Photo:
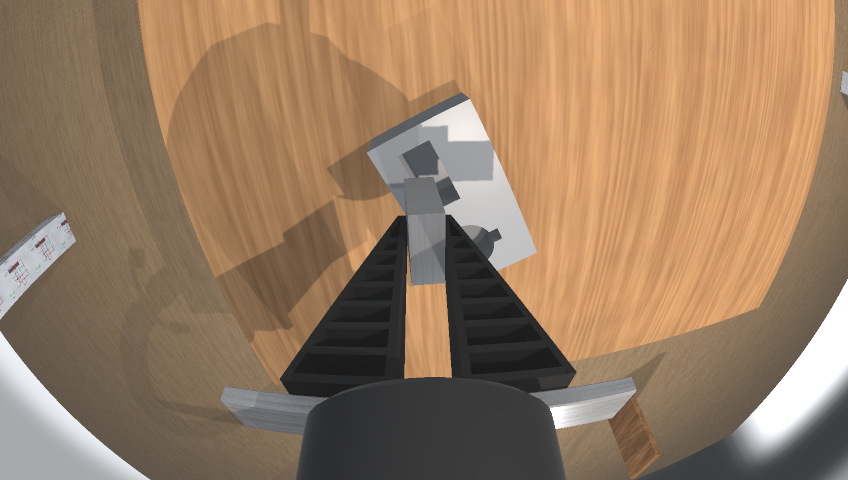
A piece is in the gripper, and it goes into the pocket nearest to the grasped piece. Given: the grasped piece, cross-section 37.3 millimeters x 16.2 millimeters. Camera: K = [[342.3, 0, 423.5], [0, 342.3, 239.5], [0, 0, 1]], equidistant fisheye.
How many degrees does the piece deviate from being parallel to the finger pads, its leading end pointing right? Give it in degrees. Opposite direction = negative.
-5
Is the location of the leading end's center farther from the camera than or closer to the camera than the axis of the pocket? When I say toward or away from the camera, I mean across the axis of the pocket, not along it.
Farther
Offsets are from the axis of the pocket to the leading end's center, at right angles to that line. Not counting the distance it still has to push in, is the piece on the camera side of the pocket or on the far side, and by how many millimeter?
On the far side, 12 mm.
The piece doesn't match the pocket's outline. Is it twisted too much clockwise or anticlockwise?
clockwise
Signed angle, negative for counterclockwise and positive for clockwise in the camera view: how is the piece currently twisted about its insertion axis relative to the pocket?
26°
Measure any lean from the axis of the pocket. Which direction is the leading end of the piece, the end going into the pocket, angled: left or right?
left
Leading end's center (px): (419, 208)
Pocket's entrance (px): (430, 177)
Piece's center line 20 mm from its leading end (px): (422, 224)
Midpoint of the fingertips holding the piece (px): (424, 226)
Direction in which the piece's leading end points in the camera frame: [-0.09, -0.50, 0.86]
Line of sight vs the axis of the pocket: 21°
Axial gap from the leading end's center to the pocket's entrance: 14 mm
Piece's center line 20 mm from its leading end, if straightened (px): (420, 225)
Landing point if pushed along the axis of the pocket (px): (418, 198)
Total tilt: 3°
